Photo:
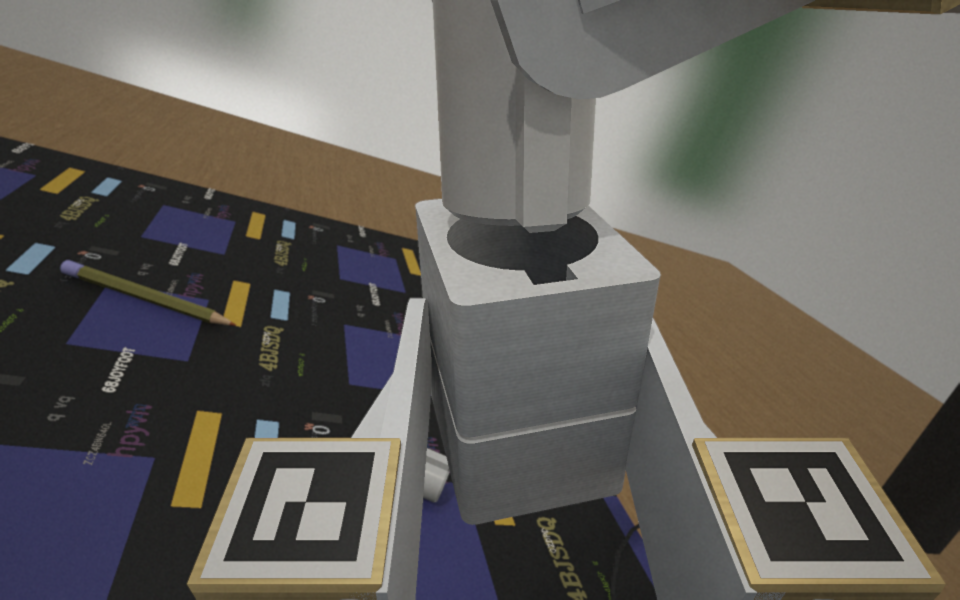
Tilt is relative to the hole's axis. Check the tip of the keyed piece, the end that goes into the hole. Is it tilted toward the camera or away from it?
Toward the camera

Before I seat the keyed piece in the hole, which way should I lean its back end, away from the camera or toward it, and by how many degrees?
Toward the camera, by 9 degrees.

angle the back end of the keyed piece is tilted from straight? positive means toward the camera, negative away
-9°

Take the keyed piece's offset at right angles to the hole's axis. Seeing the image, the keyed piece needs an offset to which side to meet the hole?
The right

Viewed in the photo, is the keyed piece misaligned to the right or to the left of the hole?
Left

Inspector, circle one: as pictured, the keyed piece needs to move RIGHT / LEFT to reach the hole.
Right

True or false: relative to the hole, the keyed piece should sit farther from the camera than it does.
False

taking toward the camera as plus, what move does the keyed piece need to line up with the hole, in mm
+3.6 mm

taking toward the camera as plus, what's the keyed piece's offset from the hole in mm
-3.6 mm
